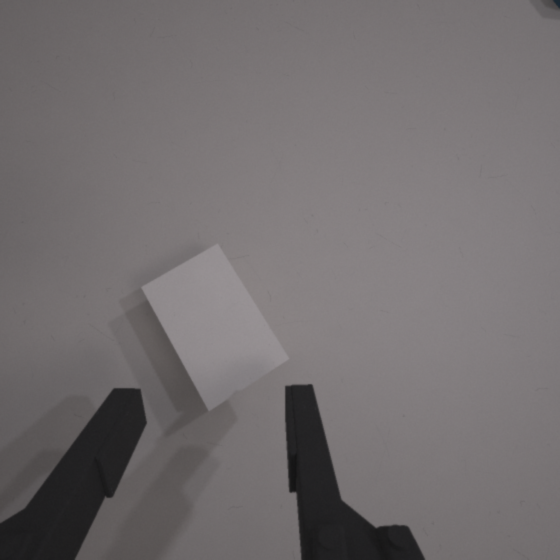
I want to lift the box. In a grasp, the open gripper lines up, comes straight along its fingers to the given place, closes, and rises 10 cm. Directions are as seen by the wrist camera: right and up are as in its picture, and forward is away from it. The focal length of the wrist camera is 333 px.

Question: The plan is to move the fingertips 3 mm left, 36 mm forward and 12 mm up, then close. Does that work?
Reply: No

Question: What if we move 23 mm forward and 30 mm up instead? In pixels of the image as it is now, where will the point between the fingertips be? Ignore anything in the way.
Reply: [225, 317]
